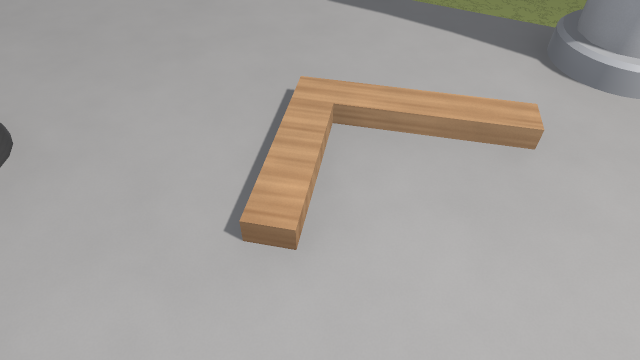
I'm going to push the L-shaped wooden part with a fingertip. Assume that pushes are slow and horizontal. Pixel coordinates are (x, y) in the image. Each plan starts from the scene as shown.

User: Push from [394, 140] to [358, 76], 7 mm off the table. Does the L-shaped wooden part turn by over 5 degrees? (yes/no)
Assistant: yes

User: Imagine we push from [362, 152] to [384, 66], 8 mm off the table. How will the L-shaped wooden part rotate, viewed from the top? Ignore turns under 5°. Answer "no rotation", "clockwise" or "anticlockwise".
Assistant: no rotation

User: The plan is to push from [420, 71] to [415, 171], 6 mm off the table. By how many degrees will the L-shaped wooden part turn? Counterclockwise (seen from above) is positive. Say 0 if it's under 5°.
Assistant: -34

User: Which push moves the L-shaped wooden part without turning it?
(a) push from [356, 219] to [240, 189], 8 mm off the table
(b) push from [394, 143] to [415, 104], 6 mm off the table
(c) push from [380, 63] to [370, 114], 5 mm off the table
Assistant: (c)

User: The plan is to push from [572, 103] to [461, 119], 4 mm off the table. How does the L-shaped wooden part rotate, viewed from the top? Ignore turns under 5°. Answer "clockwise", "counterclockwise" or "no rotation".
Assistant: clockwise

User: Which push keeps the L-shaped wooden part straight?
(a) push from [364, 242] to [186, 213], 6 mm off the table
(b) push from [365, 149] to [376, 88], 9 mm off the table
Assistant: (b)

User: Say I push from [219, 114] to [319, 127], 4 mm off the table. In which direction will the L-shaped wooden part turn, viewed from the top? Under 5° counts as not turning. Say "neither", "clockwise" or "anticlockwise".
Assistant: neither

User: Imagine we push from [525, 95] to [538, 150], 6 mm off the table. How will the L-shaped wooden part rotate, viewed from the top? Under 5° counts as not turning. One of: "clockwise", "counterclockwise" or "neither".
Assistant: clockwise

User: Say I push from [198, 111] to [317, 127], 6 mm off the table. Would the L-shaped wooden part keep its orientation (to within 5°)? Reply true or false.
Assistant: true

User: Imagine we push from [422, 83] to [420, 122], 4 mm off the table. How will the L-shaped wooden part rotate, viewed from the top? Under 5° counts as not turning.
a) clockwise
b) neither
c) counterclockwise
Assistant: a

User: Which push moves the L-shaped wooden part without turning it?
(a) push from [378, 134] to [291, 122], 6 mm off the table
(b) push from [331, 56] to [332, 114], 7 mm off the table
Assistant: (a)
